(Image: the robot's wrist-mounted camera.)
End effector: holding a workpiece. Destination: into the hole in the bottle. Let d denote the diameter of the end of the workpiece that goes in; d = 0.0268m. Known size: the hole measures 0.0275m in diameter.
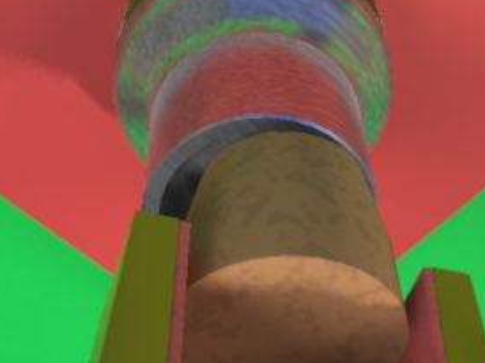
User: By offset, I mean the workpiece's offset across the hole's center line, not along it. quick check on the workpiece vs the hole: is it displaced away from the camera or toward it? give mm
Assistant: toward the camera, 6.3 mm
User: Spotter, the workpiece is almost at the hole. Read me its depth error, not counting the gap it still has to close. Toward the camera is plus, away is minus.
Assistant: +6.3 mm
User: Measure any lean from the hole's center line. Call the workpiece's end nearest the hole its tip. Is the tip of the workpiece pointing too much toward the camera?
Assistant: Yes
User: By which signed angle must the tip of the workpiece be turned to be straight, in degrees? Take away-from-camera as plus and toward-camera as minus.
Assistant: +10.6°
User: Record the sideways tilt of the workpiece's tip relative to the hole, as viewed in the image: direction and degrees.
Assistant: Right, 2.3°
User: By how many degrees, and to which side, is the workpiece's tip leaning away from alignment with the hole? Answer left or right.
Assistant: 2.3 degrees, right
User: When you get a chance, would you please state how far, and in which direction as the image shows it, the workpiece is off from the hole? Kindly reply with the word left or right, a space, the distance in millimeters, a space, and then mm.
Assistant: right 3.1 mm
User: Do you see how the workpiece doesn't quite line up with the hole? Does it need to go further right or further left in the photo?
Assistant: It needs to go further left.
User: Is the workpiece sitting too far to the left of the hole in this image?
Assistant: No
